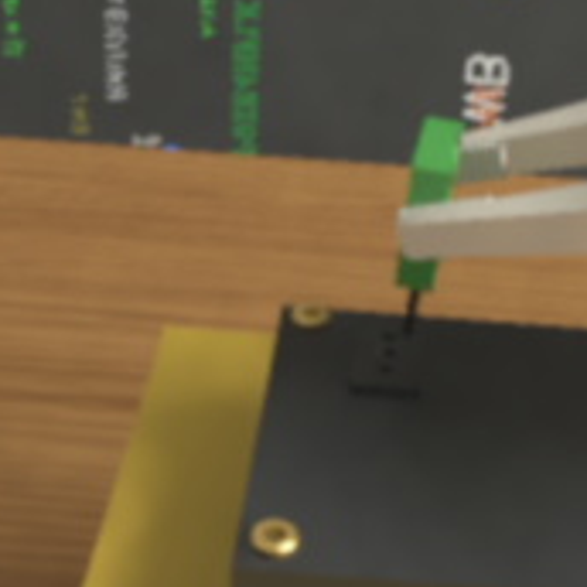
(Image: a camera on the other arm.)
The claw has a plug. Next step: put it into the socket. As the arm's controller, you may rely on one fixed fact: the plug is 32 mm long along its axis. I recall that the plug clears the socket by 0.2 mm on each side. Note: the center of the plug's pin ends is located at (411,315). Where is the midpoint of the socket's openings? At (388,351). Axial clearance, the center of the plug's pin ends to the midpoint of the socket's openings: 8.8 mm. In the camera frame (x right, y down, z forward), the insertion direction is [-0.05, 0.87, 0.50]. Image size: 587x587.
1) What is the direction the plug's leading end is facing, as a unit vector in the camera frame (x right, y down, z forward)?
[-0.10, 0.82, 0.56]

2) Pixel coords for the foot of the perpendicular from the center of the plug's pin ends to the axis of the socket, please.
(391,306)

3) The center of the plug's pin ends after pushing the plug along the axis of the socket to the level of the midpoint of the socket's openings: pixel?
(408,361)

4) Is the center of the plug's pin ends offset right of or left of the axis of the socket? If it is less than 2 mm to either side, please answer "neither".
Right

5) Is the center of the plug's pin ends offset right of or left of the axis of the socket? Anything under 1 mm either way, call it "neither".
Right

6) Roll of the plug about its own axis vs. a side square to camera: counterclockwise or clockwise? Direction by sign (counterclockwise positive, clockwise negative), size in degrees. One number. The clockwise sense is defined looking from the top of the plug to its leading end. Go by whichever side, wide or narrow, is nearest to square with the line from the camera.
-3

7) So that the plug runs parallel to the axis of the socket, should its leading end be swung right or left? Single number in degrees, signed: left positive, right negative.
-3

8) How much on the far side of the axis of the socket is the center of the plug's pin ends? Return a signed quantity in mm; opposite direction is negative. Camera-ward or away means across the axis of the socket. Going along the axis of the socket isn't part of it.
-2.6

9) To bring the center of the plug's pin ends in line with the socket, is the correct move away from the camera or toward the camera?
Away

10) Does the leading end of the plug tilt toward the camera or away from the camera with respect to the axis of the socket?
Away

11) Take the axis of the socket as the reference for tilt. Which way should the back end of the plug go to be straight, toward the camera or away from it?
Away from the camera, by 4°.
